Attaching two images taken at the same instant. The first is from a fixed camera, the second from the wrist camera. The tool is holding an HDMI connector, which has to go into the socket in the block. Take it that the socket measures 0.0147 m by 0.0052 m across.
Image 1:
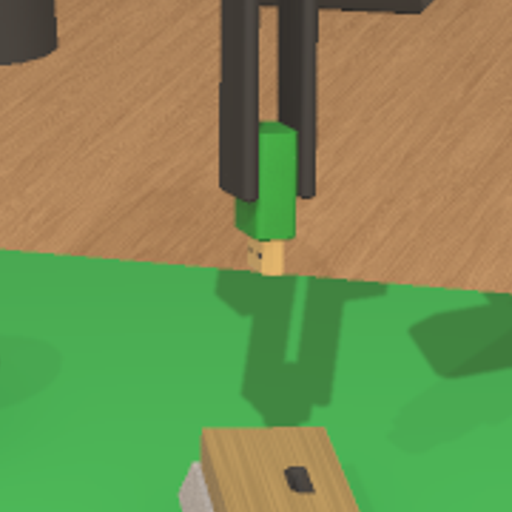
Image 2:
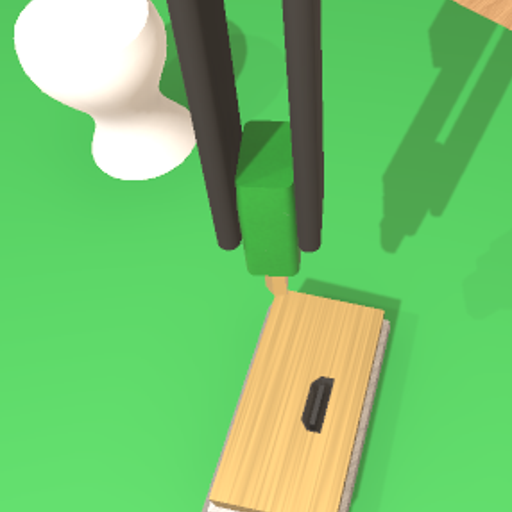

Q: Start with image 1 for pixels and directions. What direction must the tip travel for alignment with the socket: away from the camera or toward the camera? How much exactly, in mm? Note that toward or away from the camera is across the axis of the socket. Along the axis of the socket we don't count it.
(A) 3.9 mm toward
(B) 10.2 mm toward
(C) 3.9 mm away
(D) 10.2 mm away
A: B
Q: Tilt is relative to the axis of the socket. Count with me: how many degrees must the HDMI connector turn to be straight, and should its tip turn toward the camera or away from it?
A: 7.1 degrees, away from the camera.
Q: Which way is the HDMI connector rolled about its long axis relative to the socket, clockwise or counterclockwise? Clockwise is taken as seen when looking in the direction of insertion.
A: Counterclockwise
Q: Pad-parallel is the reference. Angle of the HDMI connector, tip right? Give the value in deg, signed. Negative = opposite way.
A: -0.6
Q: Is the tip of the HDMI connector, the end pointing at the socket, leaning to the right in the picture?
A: Yes
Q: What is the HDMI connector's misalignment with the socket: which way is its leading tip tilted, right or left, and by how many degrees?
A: Right, 1.5 degrees
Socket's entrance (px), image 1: [298, 480]
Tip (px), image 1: [263, 269]
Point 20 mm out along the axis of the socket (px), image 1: [303, 406]
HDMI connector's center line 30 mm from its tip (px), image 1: [266, 147]
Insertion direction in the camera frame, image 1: [-0.06, 0.91, 0.40]
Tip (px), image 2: [278, 268]
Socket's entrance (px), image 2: [317, 403]
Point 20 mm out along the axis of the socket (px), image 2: [313, 378]
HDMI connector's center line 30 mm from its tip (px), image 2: [269, 172]
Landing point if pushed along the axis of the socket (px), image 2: [294, 354]
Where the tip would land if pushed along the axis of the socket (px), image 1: [253, 459]
